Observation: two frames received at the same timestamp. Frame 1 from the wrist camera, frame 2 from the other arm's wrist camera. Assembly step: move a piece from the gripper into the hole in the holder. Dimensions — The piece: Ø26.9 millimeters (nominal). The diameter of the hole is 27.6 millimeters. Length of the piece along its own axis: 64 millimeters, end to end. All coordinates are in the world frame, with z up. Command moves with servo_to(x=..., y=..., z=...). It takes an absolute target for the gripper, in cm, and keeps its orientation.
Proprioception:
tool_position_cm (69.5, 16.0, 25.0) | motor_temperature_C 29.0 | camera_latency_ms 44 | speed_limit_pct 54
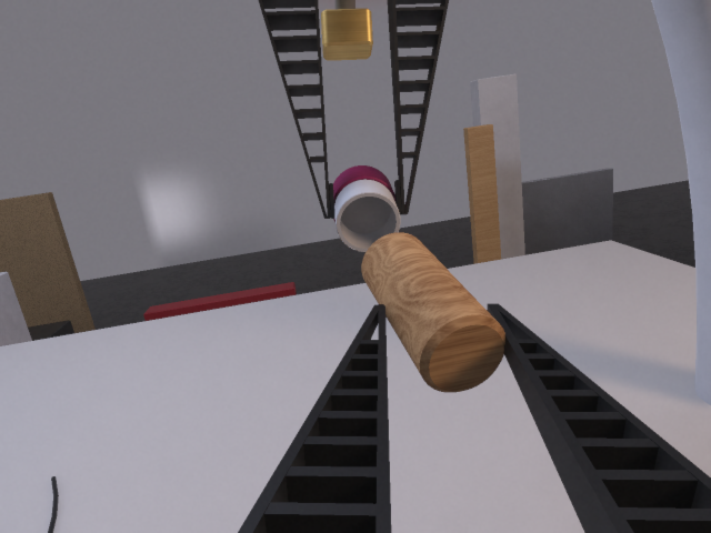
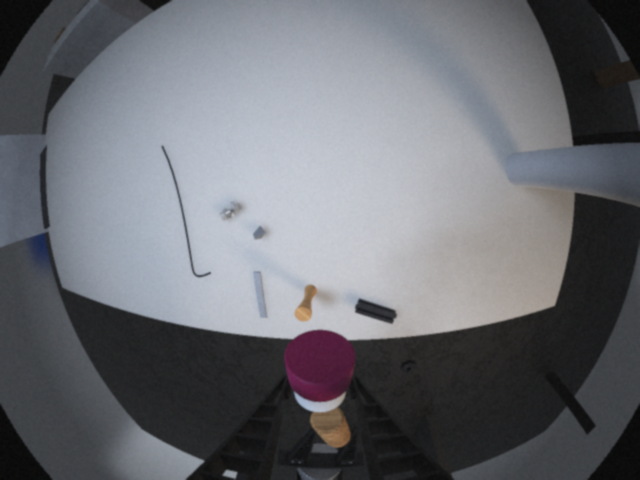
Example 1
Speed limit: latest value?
54%
